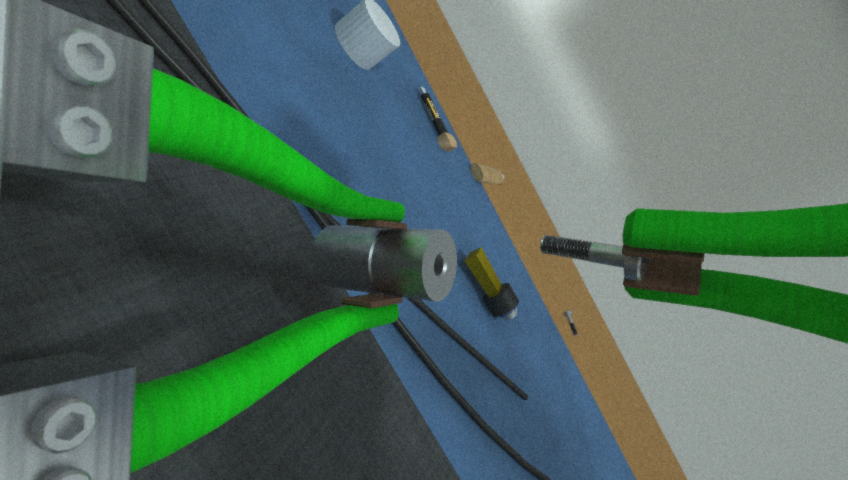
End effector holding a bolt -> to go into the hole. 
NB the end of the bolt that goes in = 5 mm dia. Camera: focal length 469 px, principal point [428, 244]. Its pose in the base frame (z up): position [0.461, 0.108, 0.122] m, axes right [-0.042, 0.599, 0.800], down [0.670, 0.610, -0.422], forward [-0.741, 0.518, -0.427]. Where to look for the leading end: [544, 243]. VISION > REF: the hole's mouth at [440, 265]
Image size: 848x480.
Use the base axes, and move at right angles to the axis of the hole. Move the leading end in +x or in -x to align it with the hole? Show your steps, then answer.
Move down in the image ≈ 7.3 mm, along [0.68, 0.56, -0.47]
Move away from the camera ≈ -9.2 mm, along [-0.63, 0.78, 0.01]
x: 7.3 × 0.68 + -9.2 × -0.63 = 10.8 mm
So: +x
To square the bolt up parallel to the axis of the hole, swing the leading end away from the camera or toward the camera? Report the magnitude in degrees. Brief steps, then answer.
If it were straight, the bolt would be seen about 74° from end-on
It's seen about 68° from end-on
Its back end leans 74 - 68 = 6° toward the camera, so its leading end points away from the camera
So: Toward, 6°
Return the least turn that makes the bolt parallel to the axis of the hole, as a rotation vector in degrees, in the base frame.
[0, -8, 3]
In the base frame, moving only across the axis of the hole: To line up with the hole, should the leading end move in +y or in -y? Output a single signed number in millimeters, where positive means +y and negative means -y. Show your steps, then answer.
Move down in the image ≈ 7.3 mm, along [0.68, 0.56, -0.47]
Move away from the camera ≈ -9.2 mm, along [-0.63, 0.78, 0.01]
y: 7.3 × 0.56 + -9.2 × 0.78 = -3.1 mm
So: -3.1
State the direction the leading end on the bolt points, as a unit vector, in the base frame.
[-0.51, -0.27, -0.82]
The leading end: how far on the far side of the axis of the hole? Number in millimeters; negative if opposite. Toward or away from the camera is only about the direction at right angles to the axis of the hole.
9.2
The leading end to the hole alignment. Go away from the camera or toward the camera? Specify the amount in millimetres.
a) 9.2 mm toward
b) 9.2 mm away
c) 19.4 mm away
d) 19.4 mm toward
a
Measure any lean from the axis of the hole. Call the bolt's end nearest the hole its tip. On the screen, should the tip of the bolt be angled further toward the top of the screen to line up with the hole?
No
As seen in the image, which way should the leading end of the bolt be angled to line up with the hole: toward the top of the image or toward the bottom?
bottom
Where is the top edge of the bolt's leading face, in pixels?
[545, 234]
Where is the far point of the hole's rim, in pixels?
[445, 265]
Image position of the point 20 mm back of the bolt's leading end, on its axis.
[626, 257]
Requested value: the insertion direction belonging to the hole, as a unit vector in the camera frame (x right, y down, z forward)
[-0.86, -0.05, 0.50]
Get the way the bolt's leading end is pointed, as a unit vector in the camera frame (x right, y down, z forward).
[-0.79, -0.15, 0.59]
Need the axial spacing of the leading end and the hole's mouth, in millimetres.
24.3 mm
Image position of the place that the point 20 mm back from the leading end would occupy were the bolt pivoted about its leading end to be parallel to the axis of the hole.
[629, 248]
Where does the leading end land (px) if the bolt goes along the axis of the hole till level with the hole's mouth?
[458, 239]
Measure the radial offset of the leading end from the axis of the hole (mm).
11.8 mm
